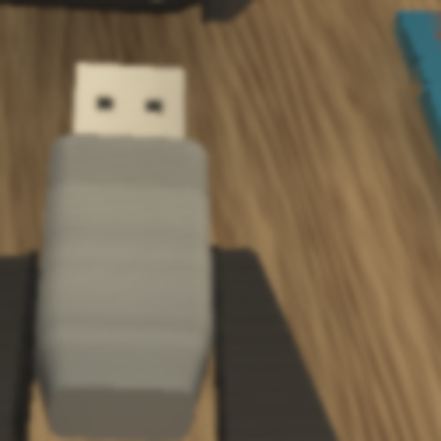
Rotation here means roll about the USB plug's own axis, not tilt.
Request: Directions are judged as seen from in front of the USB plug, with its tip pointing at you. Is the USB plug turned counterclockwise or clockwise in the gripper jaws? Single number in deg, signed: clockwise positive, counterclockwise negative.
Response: -7
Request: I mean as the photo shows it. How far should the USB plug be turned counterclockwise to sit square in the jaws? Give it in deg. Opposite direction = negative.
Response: 7
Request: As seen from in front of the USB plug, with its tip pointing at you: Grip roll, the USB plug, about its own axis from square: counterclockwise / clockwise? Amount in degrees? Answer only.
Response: 7° counterclockwise
